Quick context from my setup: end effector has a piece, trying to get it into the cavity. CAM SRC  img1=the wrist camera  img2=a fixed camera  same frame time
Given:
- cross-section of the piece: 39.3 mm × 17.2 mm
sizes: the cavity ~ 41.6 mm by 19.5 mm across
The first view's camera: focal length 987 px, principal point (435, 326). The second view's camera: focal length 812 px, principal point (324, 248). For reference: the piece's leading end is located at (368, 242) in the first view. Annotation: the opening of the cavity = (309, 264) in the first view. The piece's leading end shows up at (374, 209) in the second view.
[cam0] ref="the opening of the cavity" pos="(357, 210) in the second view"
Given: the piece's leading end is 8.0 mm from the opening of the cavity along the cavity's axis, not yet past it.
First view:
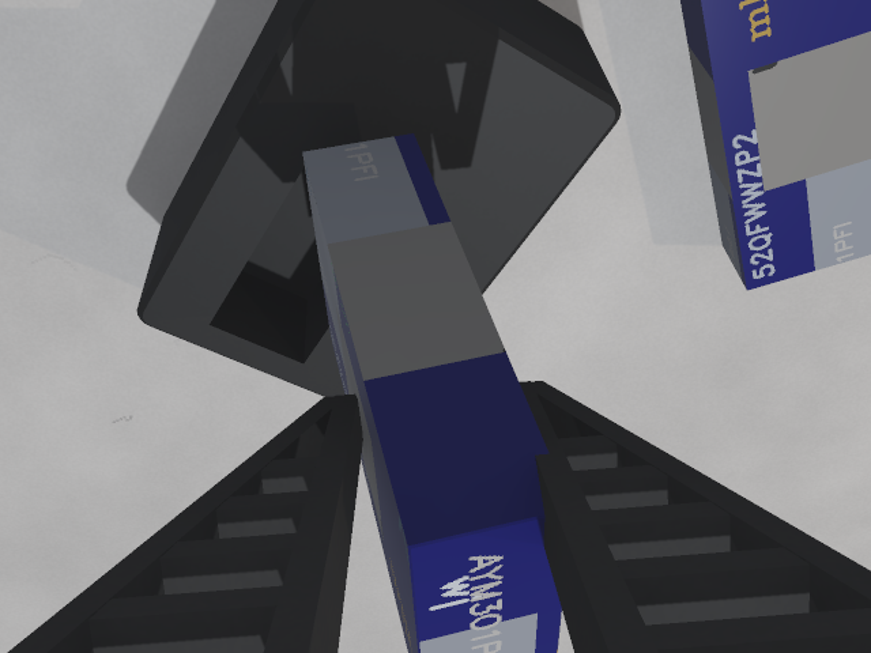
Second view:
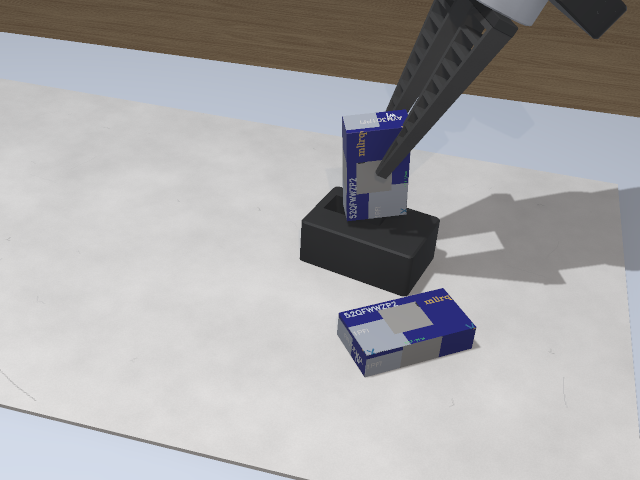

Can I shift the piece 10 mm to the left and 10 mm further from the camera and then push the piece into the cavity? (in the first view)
Not yet. Tilt the piece's tail end 10 deg to the left and 5 deg nearer to the camera, pivoting on its tip. Twist it 35 deg clockwise, as seen from its tail end. Then make that move, and push it straight in.
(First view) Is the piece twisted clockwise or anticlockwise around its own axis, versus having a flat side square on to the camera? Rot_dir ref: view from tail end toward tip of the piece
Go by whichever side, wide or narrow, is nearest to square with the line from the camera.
clockwise
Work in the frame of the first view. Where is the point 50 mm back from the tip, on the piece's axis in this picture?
(442, 475)
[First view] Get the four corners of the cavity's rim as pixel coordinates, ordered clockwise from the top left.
(315, 148), (416, 200), (303, 364), (209, 324)
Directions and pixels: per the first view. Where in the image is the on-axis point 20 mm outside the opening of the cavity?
(305, 334)
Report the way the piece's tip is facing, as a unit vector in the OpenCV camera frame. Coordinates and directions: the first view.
[-0.24, -0.67, 0.70]
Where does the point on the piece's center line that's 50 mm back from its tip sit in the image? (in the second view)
(375, 150)
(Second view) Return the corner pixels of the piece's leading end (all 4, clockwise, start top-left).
(342, 203), (400, 197), (406, 214), (347, 221)
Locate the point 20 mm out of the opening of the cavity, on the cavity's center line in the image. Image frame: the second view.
(359, 184)
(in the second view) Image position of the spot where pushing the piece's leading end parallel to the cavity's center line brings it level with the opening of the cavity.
(373, 219)
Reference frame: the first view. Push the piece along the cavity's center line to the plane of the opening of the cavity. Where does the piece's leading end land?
(368, 217)
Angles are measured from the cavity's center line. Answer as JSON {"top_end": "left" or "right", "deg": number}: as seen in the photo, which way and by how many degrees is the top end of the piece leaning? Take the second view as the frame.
{"top_end": "left", "deg": 4}
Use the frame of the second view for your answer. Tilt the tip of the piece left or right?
Left
